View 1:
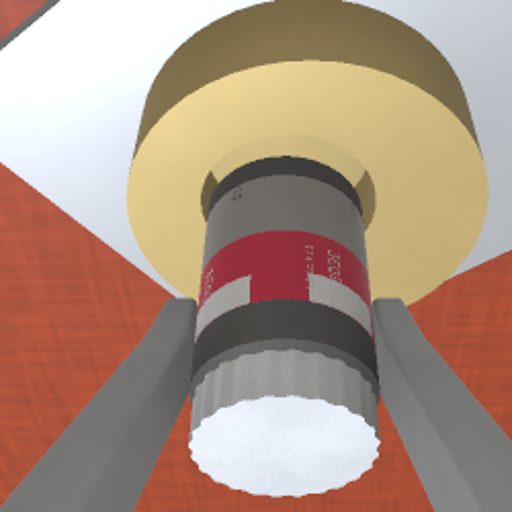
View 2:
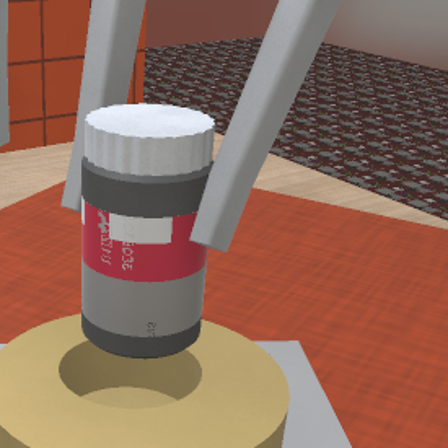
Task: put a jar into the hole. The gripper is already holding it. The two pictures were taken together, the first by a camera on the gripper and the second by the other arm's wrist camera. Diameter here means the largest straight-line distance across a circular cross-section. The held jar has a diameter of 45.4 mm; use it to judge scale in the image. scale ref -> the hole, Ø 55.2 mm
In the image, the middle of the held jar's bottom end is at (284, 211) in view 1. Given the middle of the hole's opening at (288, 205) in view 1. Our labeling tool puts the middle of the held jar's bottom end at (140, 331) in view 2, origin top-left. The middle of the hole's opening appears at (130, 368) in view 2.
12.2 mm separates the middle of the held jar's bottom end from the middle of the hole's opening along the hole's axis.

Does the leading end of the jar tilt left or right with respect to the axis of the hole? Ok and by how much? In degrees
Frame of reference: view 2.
0°
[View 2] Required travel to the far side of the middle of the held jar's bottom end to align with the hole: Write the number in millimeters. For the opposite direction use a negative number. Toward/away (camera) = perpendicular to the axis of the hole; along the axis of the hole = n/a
-7.6
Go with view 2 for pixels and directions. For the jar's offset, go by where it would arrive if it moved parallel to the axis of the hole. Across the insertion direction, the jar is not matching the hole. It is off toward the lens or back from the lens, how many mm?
Back from the lens, 7.6 mm.
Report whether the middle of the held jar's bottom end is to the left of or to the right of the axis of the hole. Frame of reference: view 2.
right
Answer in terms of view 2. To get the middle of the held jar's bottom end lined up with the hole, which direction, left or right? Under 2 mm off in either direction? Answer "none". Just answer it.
left
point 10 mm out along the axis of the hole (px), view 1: (288, 227)
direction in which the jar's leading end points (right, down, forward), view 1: [0.00, -0.71, 0.71]
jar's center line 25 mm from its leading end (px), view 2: (143, 271)
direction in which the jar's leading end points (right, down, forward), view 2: [-0.02, 0.84, 0.54]
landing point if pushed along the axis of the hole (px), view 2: (139, 358)
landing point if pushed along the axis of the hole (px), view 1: (285, 185)
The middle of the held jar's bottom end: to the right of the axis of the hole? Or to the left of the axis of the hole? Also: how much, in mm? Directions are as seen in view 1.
1.1 mm left
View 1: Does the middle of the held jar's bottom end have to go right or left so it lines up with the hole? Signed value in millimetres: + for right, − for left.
+1.1
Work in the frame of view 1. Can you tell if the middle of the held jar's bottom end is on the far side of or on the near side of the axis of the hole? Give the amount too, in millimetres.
8.3 mm to the near side
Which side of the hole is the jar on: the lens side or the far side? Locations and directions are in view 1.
the lens side
